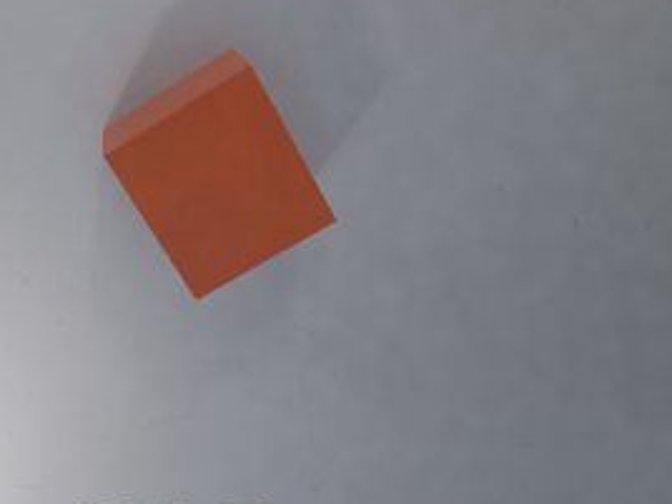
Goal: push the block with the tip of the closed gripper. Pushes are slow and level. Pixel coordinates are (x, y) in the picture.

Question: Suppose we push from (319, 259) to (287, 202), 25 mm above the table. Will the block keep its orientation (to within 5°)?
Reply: No
